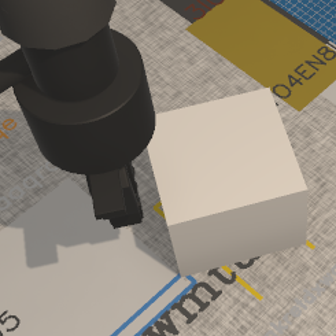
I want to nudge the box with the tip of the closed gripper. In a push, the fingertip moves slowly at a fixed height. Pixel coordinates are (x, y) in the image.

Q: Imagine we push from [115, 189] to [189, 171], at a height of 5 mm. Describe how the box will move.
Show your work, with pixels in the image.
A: In the image, it goes mostly right.
The center of mass is at [225, 182]. Projected to the push's height, it's at [228, 205].
The push's line passes above the center of mass.
Pushing right, above the center of mass, turns it clockwise.
Answer: It slides, and turns clockwise by about 15° (seen from above).
